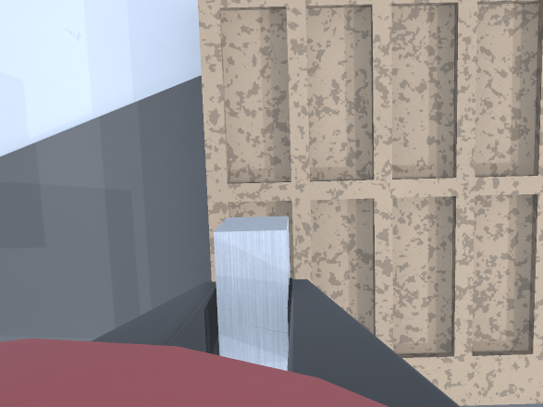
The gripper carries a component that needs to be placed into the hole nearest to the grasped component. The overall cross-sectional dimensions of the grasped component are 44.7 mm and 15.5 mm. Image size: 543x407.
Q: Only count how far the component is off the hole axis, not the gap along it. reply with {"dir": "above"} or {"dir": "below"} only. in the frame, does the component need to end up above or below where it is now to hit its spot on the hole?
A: {"dir": "above"}

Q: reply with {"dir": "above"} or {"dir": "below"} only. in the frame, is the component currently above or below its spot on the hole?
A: {"dir": "below"}

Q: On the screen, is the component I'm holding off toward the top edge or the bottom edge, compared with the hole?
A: bottom
